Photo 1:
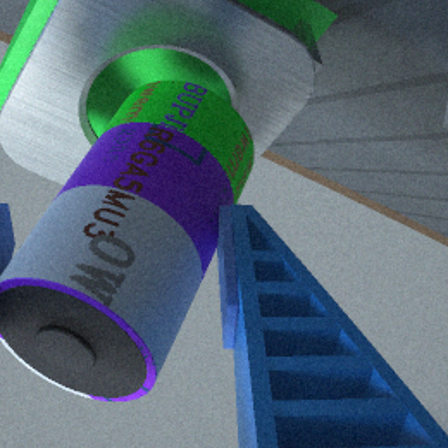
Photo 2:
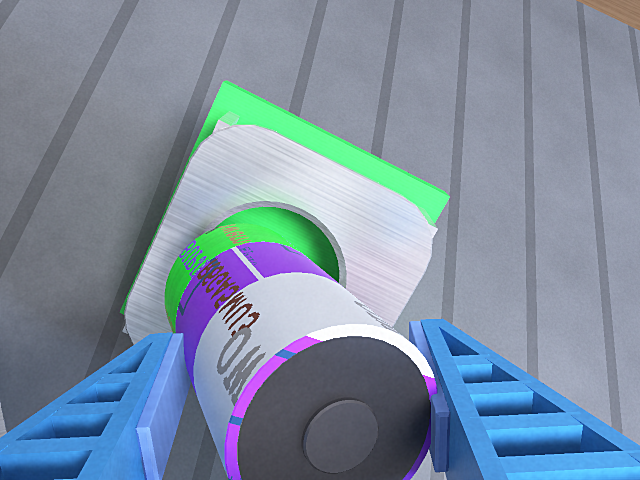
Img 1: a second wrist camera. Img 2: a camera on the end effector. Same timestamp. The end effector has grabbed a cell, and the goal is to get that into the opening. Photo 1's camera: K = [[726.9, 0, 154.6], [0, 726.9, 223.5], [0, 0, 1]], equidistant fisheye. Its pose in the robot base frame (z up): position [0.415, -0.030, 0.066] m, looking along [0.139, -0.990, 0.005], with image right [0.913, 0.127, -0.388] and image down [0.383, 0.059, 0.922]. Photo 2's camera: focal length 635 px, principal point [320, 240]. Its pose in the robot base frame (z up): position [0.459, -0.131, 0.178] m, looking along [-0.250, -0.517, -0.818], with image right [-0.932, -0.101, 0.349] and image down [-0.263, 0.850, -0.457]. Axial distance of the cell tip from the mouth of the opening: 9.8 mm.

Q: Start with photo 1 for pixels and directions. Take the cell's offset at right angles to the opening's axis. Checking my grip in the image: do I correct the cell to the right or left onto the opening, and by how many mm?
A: Left, 6.2 mm
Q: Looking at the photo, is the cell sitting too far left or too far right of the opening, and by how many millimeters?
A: Too far right, 6.2 mm
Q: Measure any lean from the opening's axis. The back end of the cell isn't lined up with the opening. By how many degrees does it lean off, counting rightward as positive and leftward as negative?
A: -20°
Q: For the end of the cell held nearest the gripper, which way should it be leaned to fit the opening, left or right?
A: right
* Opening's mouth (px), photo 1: [158, 114]
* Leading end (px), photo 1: [185, 141]
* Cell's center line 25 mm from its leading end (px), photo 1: [144, 211]
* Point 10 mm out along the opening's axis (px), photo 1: [158, 140]
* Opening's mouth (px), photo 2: [267, 278]
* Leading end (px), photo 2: [237, 292]
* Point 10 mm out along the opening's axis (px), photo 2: [264, 293]
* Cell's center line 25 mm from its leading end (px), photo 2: [268, 335]
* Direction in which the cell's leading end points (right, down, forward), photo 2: [-0.35, -0.25, 0.90]
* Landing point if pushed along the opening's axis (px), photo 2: [242, 278]
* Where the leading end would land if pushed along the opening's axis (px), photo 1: [184, 115]
